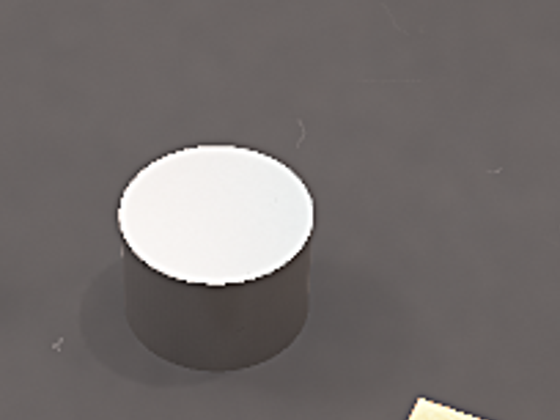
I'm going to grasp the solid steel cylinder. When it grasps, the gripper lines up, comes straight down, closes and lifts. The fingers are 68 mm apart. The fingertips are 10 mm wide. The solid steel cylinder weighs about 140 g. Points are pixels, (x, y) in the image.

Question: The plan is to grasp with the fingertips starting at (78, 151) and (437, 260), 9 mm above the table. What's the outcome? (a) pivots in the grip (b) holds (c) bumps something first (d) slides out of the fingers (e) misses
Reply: d
